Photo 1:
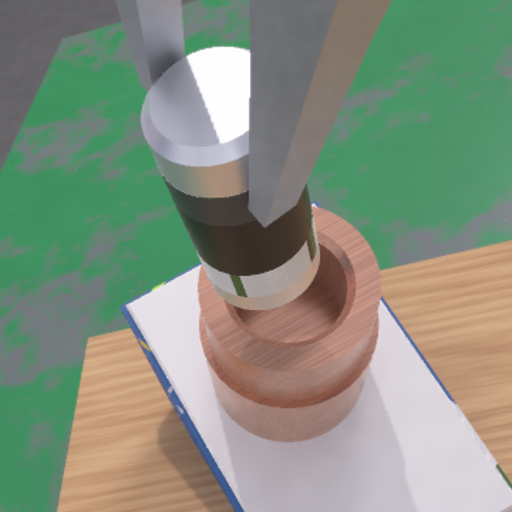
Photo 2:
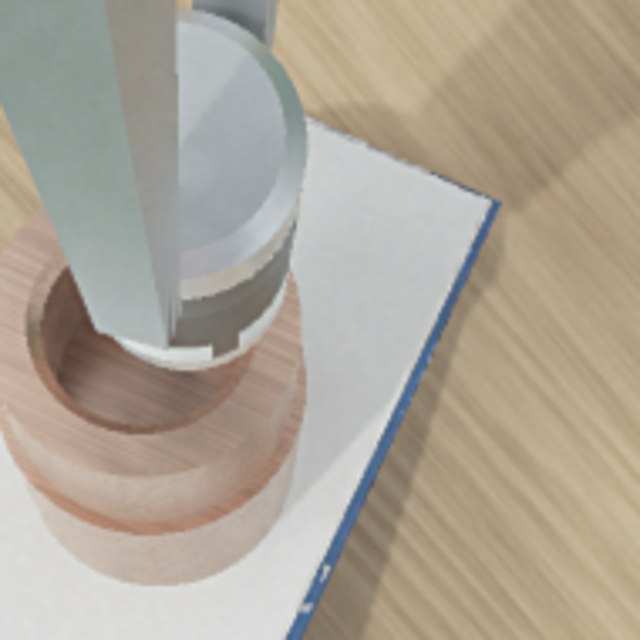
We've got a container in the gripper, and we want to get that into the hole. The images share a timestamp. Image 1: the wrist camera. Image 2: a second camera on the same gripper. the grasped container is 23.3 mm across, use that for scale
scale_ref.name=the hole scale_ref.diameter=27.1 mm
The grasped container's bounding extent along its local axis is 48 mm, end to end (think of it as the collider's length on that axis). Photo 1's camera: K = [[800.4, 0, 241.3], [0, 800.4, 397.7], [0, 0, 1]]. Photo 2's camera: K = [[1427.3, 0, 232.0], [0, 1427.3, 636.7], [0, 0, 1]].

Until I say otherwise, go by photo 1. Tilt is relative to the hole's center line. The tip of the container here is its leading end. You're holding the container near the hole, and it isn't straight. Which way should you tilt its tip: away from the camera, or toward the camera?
away
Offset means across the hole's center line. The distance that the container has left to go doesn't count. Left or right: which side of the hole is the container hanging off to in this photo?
left
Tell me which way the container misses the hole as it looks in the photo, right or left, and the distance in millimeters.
Left, 5.2 millimeters
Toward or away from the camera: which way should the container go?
Away from the camera
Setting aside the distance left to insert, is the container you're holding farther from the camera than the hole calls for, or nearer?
Nearer
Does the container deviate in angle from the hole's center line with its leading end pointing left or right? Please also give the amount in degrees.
Right, 9°
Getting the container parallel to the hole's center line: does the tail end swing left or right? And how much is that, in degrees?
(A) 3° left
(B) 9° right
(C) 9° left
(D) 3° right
B
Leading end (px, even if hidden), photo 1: [264, 265]
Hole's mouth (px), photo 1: [289, 284]
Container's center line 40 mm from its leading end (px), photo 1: [222, 132]
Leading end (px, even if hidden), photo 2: [187, 274]
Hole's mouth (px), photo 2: [141, 322]
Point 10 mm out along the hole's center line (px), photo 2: [137, 291]
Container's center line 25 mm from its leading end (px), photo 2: [180, 214]
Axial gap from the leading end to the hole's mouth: 0.0191 m
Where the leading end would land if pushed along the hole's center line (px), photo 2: [191, 335]
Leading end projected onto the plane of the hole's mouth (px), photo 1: [266, 302]
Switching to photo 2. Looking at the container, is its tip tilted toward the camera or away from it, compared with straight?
away
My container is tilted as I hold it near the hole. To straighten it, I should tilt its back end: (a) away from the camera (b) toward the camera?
a
